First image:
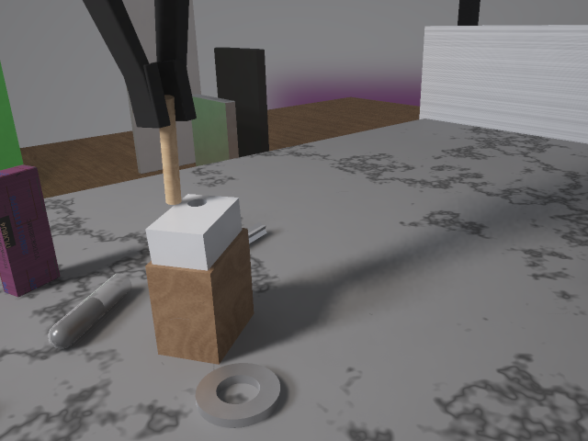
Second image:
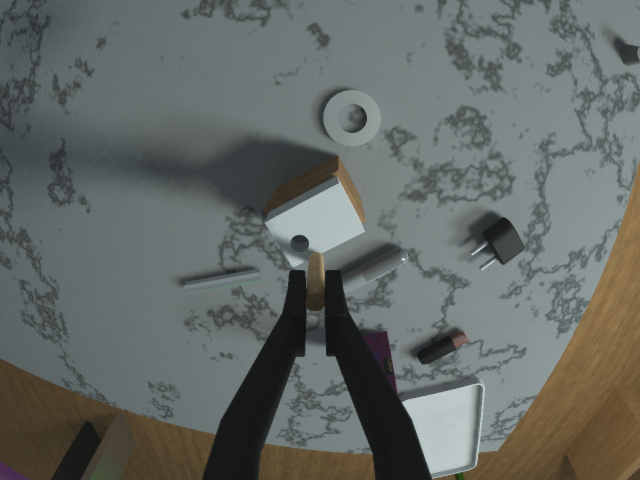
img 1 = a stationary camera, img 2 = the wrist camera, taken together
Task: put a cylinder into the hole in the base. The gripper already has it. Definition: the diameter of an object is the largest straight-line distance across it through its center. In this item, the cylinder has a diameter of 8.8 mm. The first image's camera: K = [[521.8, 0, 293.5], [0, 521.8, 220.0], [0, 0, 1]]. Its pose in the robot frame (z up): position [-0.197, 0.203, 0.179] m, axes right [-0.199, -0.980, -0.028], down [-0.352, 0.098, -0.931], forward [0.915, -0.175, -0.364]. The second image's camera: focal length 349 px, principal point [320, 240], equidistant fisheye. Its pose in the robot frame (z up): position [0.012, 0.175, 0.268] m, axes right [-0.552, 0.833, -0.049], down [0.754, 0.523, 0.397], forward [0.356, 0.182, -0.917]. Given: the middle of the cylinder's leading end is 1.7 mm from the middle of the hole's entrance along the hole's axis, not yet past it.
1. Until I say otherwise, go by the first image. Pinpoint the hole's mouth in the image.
[197, 202]
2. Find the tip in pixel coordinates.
[173, 201]
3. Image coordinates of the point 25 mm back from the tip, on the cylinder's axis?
[170, 161]
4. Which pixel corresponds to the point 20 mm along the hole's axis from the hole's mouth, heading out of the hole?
[192, 170]
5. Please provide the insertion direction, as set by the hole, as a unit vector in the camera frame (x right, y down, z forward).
[0.05, 0.90, 0.43]
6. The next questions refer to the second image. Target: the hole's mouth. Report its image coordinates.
[299, 243]
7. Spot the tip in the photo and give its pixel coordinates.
[316, 259]
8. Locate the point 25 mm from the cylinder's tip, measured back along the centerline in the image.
[315, 273]
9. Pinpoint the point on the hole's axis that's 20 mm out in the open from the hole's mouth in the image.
[298, 257]
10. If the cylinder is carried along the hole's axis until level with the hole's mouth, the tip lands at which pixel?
[316, 257]
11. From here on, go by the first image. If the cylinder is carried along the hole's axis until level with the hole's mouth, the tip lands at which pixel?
[174, 204]
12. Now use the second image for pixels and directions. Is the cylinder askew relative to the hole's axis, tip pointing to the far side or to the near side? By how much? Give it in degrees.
6.6 deg to the far side
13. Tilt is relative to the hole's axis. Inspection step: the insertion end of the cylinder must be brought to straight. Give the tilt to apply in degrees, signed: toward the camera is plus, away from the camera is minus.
6.6°
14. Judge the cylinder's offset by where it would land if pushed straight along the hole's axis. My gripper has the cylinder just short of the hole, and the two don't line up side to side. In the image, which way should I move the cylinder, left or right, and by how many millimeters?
Left, 10 mm
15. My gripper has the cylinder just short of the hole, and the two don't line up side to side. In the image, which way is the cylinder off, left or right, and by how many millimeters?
Right, 10 mm
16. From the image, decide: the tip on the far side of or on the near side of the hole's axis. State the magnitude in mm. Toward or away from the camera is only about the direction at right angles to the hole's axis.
9 mm to the far side
